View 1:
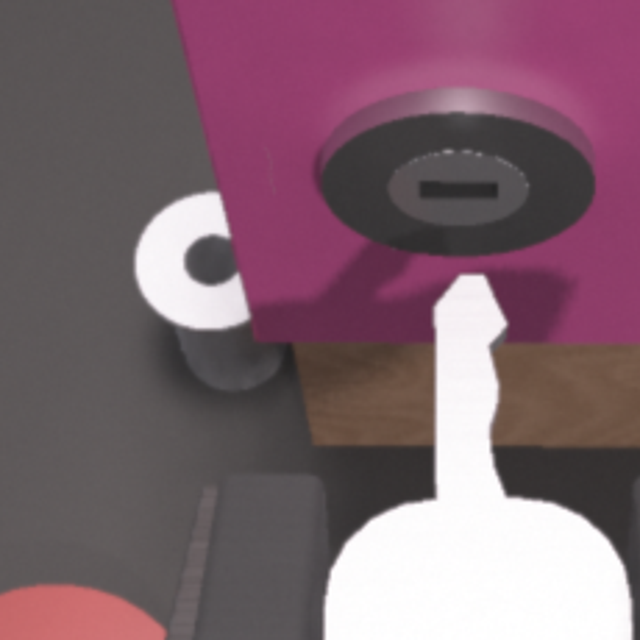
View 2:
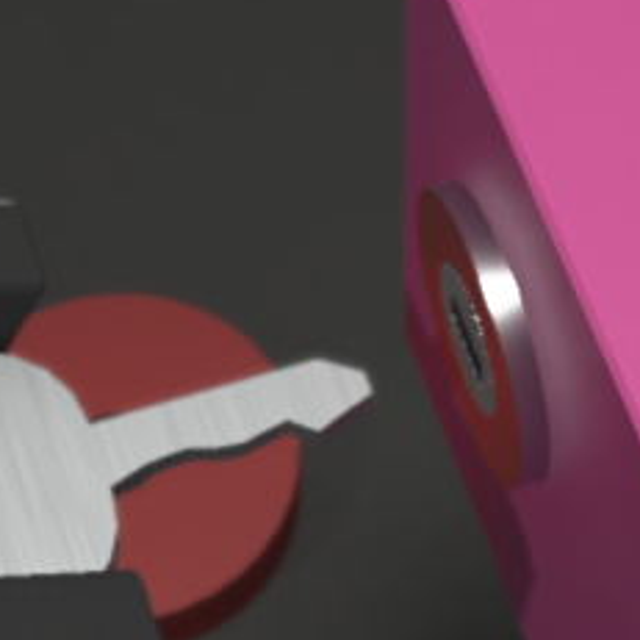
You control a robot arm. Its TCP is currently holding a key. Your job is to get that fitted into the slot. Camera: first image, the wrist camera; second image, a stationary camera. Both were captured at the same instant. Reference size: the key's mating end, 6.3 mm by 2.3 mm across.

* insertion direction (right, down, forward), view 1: [0.00, -0.95, 0.32]
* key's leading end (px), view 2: [367, 389]
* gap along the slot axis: 9 mm
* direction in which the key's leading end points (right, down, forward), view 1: [-0.02, -0.93, 0.36]
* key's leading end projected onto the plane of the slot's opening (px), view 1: [472, 195]
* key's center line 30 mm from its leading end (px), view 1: [478, 605]
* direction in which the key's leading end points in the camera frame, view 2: [0.95, -0.27, 0.16]
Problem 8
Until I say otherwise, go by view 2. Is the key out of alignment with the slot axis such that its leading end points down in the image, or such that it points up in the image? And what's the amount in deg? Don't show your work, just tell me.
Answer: down, 0.3°
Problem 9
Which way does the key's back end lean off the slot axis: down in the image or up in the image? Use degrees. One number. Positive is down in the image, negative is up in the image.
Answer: -0.3
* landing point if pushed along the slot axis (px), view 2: [472, 358]
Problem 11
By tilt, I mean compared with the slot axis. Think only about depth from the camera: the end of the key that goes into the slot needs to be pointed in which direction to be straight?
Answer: Toward the camera
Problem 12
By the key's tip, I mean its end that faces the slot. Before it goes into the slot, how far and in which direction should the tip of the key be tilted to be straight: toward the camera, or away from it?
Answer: 2.5° toward the camera
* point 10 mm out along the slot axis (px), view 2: [344, 375]
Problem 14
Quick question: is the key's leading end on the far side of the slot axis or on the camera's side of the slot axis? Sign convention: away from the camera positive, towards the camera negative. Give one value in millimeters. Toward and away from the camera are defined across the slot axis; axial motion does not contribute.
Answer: 0
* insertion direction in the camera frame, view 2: [0.95, -0.28, 0.11]
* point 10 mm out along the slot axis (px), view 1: [458, 291]
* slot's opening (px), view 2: [467, 339]
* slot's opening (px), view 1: [458, 189]
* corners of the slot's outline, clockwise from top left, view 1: [418, 180], [498, 181], [497, 198], [419, 198]
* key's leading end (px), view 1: [472, 282]
